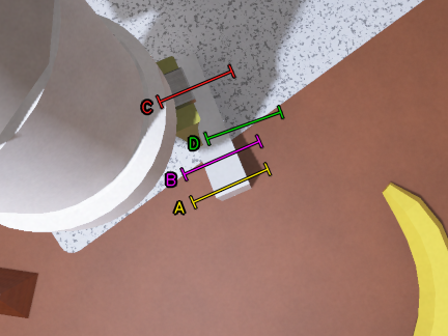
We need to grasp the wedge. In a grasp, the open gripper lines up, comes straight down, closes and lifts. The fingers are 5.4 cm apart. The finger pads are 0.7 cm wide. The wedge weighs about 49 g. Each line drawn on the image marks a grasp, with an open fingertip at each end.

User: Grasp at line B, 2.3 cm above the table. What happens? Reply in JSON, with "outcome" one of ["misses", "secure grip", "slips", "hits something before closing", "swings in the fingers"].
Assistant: {"outcome": "secure grip"}
